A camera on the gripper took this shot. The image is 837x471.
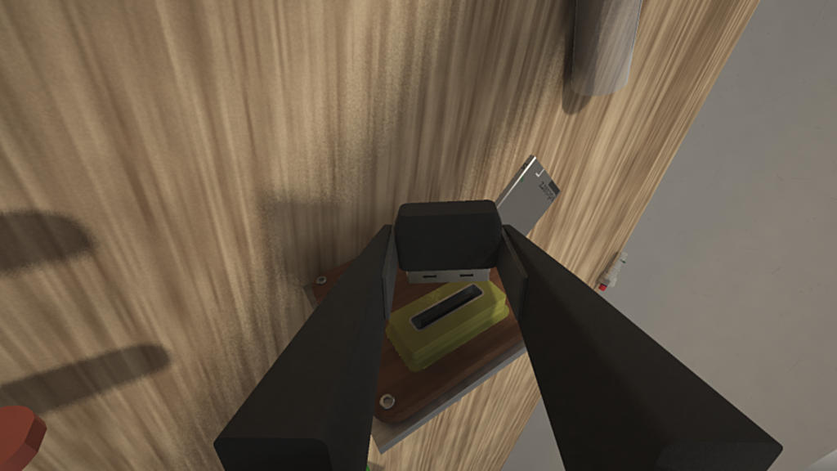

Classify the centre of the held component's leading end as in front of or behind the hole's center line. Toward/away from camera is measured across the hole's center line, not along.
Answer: Behind
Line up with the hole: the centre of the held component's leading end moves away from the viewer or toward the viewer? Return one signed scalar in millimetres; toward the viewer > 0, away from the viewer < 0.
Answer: 4
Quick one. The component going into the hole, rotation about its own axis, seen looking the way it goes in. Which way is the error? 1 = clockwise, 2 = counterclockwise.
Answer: 1
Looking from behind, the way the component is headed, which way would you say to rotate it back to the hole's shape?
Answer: Counterclockwise.
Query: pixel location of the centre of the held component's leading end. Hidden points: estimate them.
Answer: [447, 277]
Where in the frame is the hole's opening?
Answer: [447, 305]
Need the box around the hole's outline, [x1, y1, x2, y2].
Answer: [409, 283, 483, 330]
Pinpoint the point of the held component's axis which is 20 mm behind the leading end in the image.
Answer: [447, 234]
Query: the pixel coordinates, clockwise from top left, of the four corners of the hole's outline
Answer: [409, 319], [473, 283], [483, 293], [418, 330]
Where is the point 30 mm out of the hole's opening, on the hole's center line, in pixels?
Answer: [446, 245]
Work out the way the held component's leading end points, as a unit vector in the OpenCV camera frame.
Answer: [0.06, 0.76, 0.65]
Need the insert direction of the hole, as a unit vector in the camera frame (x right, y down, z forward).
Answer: [0.07, 0.77, 0.63]
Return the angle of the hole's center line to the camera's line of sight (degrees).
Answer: 38.5
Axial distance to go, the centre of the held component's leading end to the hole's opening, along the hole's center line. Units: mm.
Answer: 11 mm
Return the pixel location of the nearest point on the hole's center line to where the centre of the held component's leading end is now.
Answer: [447, 285]
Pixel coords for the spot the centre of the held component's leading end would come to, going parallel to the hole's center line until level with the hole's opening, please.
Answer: [447, 297]
